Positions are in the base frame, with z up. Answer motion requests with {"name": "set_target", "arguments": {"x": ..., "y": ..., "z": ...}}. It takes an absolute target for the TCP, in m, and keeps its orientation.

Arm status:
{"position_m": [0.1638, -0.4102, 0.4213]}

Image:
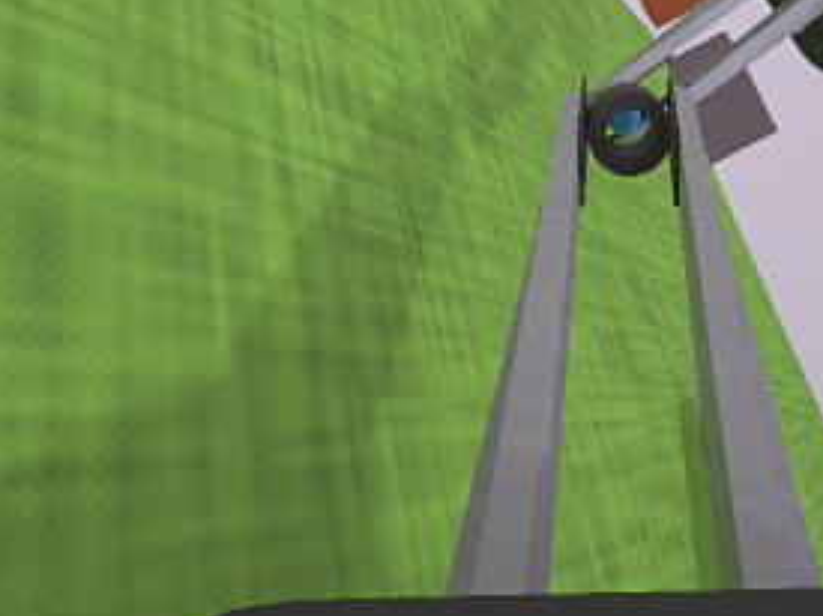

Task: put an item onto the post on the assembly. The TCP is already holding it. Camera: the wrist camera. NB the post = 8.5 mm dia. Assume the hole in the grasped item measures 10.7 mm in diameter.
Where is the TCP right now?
[0.1638, -0.4102, 0.4213]
